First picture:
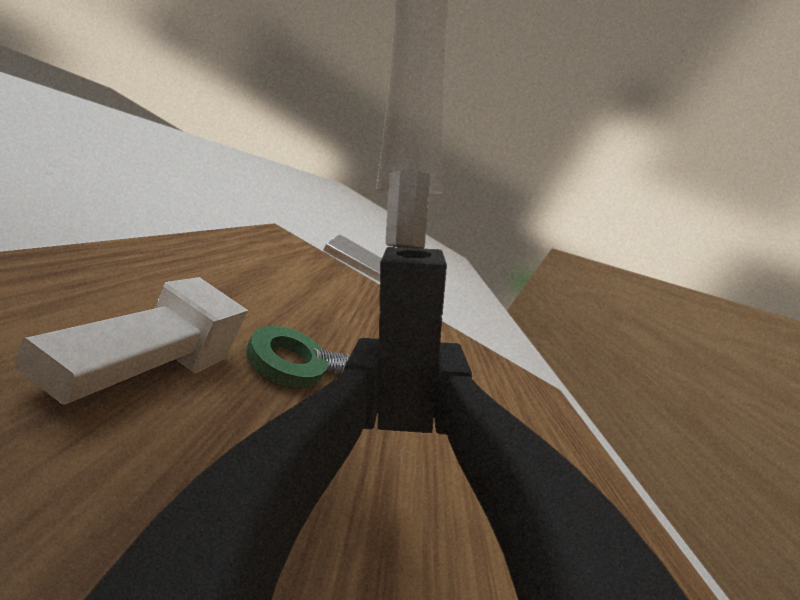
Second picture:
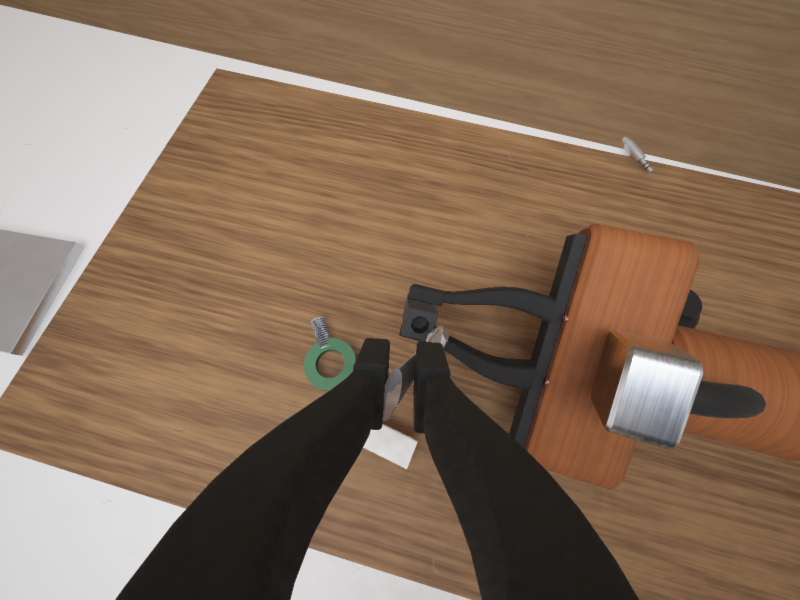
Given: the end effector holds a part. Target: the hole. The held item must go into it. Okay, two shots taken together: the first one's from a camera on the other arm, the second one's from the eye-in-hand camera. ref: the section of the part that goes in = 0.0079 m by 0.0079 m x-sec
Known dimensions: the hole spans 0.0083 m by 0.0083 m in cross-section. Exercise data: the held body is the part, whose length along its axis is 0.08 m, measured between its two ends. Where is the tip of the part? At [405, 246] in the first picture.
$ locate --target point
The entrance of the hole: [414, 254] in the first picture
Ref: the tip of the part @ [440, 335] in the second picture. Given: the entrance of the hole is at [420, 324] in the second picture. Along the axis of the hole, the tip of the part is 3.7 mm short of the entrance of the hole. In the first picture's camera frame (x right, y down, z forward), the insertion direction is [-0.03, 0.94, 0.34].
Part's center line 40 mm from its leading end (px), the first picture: [418, 39]
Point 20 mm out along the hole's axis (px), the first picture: [418, 163]
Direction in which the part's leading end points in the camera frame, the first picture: [-0.06, 0.99, 0.08]
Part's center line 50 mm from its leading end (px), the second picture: [417, 362]
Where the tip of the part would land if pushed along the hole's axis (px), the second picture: [439, 333]
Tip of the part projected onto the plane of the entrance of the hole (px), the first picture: [404, 264]

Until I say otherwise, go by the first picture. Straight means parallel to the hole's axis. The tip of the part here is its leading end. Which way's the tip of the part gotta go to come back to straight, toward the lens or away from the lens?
Away

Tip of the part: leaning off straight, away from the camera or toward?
Toward

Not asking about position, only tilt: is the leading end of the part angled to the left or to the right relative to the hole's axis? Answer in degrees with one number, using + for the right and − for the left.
-1

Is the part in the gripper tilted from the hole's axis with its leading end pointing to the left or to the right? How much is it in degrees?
Left, 1 degree

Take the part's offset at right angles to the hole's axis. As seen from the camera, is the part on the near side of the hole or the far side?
near

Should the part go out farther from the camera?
Yes

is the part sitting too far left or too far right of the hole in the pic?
too far left

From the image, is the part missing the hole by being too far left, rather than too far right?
Yes

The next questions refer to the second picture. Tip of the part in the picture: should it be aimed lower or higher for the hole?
higher

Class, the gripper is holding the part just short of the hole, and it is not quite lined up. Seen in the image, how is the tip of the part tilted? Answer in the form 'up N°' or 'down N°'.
down 4°
